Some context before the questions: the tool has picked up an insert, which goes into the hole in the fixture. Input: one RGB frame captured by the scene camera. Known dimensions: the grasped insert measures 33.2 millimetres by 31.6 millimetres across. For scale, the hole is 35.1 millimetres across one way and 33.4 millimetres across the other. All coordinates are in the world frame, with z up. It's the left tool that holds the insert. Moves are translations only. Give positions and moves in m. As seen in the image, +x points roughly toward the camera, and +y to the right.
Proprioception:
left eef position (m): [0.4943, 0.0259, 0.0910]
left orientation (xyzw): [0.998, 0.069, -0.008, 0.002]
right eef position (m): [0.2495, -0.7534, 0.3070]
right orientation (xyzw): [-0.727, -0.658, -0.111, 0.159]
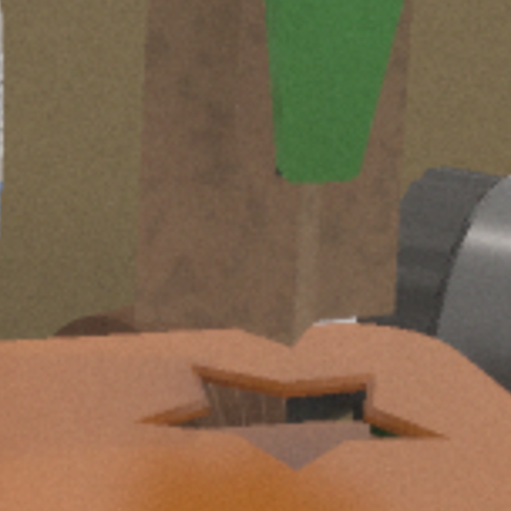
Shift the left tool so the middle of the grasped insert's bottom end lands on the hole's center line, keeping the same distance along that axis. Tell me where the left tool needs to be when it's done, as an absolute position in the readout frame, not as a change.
[0.4994, 0.0303, 0.0910]
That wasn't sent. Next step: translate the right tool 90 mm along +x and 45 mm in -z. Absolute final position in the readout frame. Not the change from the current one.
[0.3395, -0.7534, 0.2620]
